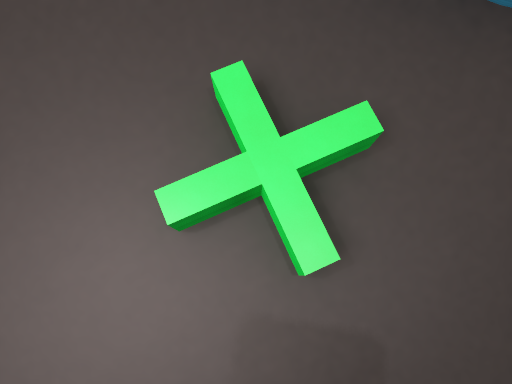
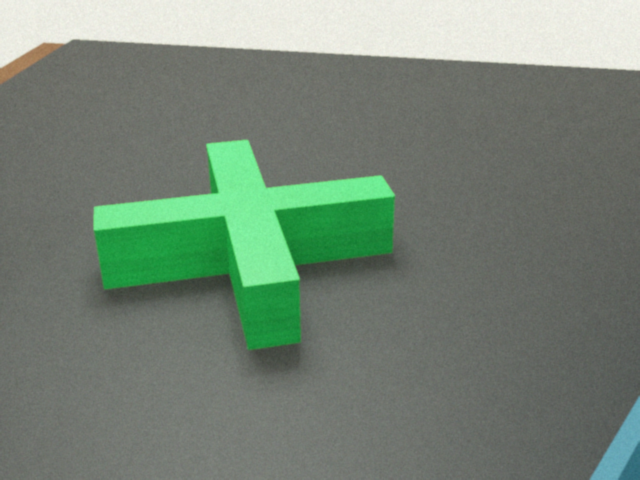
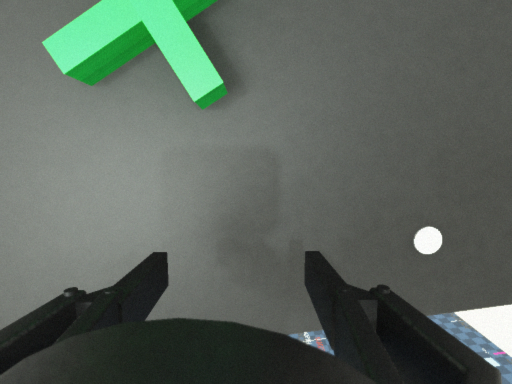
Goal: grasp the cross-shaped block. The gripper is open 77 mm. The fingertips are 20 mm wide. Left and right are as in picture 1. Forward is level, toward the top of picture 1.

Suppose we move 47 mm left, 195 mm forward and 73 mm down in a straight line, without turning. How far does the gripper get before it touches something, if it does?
About 128 mm
